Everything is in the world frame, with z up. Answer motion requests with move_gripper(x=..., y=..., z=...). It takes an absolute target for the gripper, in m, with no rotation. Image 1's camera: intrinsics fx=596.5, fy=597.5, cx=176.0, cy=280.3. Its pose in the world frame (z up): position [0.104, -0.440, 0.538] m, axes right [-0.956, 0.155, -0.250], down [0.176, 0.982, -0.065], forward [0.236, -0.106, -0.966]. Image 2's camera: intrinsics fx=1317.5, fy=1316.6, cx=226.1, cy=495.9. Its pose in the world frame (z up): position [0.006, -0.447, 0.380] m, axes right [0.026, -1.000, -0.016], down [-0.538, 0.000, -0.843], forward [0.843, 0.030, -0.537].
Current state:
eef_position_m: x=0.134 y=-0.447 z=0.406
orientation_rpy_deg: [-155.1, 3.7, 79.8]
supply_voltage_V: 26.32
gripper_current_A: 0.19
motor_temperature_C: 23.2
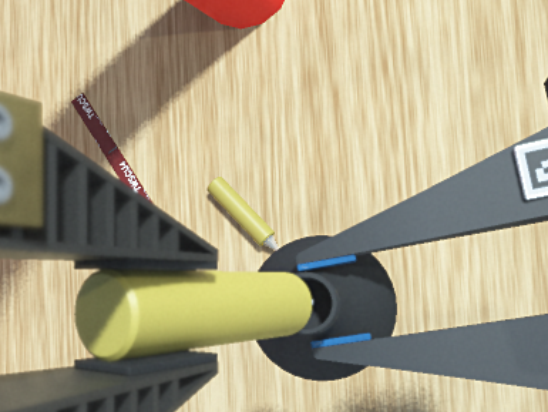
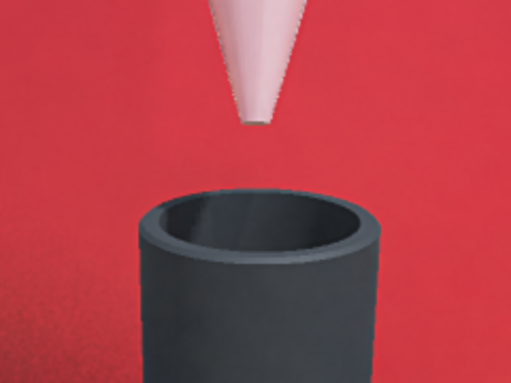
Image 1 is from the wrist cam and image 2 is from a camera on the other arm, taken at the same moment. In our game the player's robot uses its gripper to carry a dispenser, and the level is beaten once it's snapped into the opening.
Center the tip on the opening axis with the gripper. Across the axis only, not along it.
move_gripper(x=0.136, y=-0.447, z=0.406)

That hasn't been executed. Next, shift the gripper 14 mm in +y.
move_gripper(x=0.134, y=-0.433, z=0.406)
